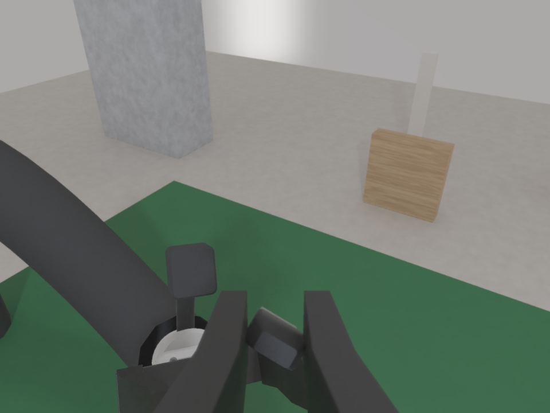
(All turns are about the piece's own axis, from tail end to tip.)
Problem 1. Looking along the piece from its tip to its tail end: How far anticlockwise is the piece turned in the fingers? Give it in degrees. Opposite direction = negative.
30
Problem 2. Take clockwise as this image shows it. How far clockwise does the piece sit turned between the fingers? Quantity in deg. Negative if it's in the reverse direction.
30
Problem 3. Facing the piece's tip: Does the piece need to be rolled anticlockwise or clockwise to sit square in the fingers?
Clockwise
